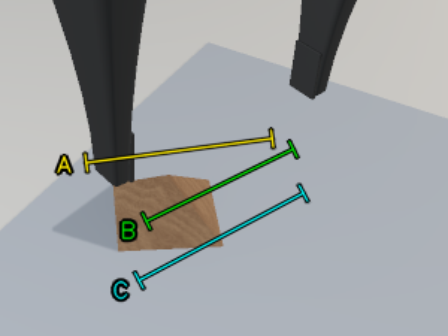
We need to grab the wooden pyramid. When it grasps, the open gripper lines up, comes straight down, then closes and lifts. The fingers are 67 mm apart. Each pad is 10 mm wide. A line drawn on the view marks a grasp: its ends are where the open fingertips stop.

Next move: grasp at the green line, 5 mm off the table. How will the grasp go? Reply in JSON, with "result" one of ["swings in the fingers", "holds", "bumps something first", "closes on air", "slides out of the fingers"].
{"result": "bumps something first"}
